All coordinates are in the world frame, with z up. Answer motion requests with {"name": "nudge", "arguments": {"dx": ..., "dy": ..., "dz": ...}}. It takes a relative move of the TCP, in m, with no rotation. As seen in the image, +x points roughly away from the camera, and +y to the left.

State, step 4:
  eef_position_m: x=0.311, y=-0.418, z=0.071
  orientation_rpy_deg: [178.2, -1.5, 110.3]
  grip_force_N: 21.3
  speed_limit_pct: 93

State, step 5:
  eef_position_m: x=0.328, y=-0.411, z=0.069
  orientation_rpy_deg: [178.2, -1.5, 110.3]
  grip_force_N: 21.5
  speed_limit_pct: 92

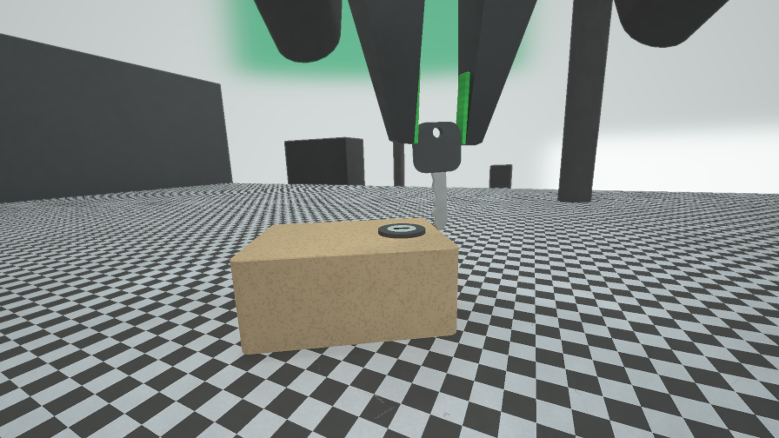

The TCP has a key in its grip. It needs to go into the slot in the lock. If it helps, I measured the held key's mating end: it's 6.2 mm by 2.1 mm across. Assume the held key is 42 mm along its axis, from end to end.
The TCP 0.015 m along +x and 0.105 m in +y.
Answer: {"name": "nudge", "arguments": {"dx": 0.015, "dy": 0.105, "dz": 0.000}}
